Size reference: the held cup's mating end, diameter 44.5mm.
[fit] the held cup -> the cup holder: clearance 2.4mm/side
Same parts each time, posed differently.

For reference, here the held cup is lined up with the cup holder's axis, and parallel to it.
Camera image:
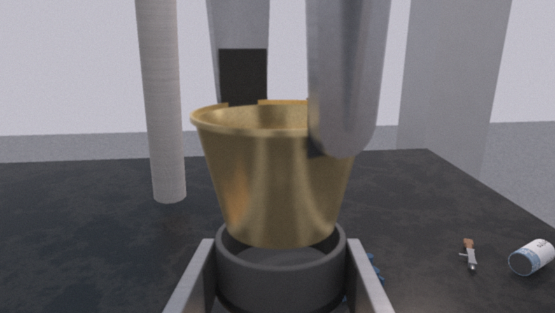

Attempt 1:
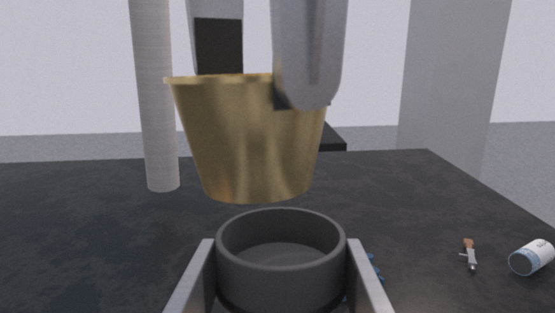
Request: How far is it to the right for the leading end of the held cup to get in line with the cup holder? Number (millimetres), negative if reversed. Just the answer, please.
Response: 9.3
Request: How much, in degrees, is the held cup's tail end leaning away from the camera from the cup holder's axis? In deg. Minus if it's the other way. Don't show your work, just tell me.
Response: 3
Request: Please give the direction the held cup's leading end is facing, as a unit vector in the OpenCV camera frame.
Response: [0.03, 0.97, 0.24]
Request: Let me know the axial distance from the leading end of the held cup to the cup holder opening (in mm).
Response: 18.3 mm

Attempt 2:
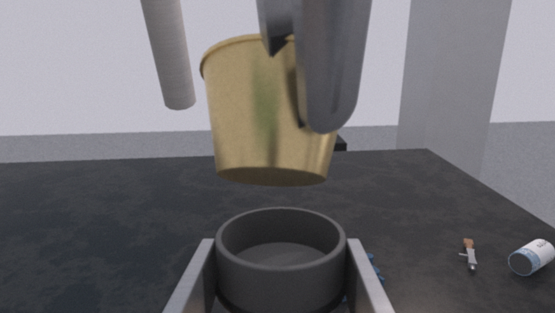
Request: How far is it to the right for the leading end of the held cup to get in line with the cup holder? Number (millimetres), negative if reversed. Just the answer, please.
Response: 3.6
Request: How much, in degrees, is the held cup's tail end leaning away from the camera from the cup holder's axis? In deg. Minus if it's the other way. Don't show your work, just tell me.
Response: 30
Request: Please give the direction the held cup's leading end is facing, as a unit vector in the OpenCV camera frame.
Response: [-0.05, 0.97, -0.22]
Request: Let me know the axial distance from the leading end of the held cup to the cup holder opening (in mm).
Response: 22.6 mm

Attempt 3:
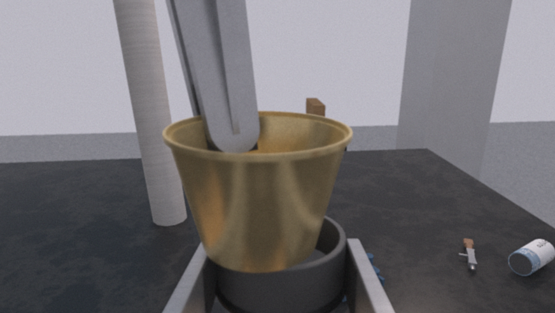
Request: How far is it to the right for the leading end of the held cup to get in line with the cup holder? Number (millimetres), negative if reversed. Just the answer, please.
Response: 8.4
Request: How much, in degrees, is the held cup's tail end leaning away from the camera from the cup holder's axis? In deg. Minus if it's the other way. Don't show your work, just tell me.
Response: -1
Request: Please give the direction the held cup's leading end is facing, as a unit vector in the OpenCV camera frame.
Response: [-0.01, 0.95, 0.31]
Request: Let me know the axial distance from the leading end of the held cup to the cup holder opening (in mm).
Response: 0.7 mm

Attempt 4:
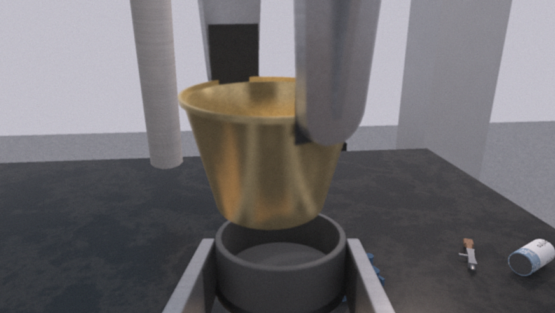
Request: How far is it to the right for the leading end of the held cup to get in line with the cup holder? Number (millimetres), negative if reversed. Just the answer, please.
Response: 4.1
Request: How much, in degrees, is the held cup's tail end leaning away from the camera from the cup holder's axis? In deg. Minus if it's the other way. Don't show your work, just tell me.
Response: -6
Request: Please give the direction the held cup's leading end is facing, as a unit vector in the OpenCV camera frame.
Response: [-0.01, 0.92, 0.39]
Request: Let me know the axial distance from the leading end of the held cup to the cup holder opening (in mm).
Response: 12.6 mm

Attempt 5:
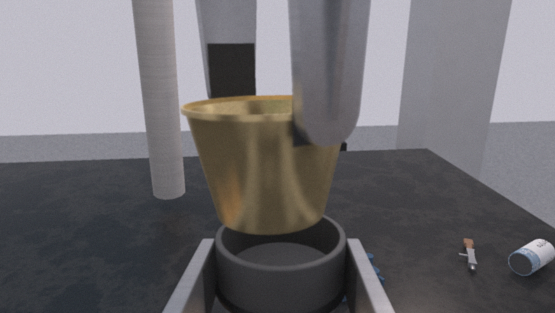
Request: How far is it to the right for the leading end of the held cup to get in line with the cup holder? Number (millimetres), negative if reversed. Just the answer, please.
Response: 3.9
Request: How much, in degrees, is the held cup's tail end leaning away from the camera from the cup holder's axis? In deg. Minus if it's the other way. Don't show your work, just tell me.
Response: 2
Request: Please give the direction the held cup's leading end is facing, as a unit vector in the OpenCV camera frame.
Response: [0.02, 0.96, 0.26]
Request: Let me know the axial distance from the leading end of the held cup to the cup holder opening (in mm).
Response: 7.6 mm

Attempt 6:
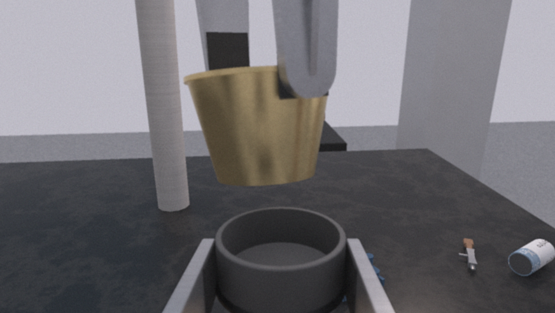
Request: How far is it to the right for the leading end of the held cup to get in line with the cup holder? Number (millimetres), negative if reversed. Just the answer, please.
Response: 6.0
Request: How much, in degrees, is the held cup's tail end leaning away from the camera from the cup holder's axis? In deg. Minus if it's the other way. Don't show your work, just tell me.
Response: 10
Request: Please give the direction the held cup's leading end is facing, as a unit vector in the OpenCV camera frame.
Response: [0.06, 0.99, 0.12]
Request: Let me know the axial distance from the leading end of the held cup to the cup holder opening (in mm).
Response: 16.8 mm
